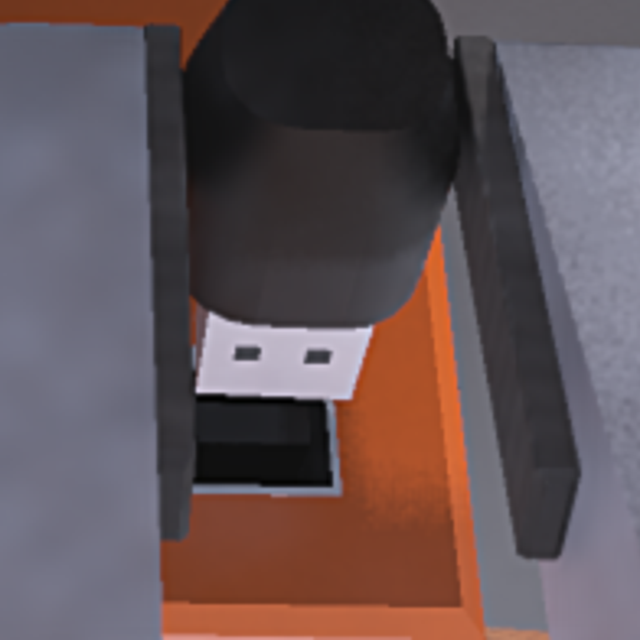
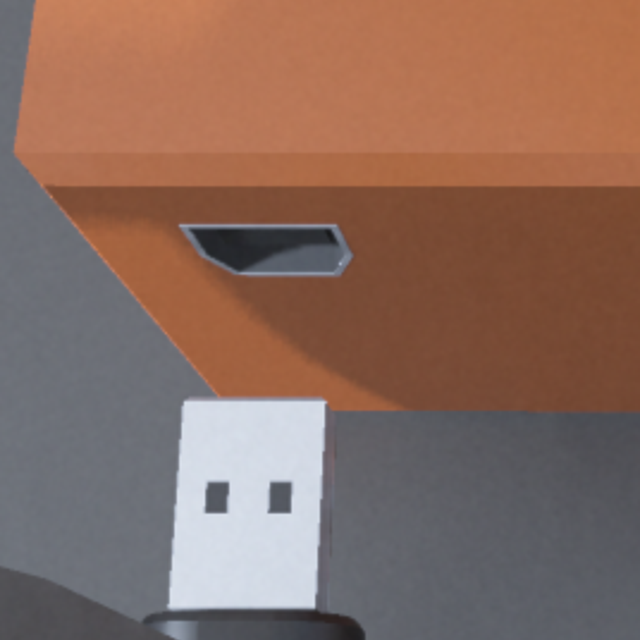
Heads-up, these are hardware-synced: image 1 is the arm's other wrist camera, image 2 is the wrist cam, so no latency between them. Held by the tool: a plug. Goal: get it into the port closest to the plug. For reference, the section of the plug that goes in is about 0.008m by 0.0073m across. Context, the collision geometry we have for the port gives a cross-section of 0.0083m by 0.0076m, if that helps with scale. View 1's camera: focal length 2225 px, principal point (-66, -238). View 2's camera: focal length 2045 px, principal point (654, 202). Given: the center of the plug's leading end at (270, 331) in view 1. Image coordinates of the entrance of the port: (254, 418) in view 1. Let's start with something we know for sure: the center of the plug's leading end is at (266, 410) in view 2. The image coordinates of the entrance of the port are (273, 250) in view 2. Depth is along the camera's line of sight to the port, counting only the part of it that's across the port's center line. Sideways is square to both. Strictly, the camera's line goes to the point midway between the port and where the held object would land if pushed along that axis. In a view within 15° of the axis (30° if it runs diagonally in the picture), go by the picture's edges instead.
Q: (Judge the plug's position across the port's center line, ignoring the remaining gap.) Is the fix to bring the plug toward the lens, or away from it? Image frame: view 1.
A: Toward the lens, 1.7 mm.
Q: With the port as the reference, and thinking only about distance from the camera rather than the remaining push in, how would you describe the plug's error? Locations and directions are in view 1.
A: Further from the camera than the target
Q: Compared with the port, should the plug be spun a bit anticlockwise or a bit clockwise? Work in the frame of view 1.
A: anticlockwise
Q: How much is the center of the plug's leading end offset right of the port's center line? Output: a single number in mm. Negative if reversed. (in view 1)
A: -0.7
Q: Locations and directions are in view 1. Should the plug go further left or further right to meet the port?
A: right
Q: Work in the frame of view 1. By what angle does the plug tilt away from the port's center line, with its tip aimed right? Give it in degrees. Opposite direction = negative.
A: 2
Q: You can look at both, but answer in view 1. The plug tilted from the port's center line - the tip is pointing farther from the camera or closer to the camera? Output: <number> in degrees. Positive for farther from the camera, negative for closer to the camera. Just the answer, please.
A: -3
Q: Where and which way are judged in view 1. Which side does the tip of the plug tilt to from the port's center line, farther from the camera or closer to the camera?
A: closer
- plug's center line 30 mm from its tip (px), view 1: (333, 49)
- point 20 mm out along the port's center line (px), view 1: (296, 294)
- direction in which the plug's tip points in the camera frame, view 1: [0.03, 0.61, 0.79]
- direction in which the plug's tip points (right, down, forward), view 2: [0.00, -0.95, 0.31]
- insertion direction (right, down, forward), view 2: [0.02, -0.93, 0.37]
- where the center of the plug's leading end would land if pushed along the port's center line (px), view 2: (280, 261)
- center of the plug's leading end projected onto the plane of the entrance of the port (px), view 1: (252, 386)
